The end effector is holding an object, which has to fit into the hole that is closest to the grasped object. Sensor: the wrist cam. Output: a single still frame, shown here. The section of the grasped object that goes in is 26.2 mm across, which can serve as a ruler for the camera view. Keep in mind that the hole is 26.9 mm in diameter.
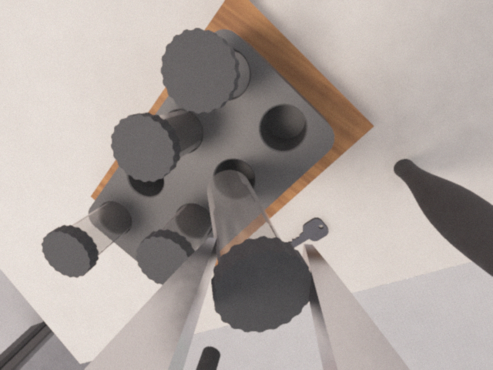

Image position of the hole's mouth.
(234, 179)

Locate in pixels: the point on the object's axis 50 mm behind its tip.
(243, 233)

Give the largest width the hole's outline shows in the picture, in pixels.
41 px

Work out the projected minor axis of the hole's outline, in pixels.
38 px

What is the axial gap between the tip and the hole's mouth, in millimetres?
14 mm

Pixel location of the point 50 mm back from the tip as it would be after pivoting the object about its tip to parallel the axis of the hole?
(201, 231)

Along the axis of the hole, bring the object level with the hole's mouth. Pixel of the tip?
(233, 182)

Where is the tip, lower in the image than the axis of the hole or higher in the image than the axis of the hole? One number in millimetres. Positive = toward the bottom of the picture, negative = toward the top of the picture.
2

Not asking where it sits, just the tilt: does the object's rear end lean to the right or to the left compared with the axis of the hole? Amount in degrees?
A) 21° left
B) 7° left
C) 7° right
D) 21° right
D

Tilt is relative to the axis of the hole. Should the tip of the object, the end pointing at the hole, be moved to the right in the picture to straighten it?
Yes
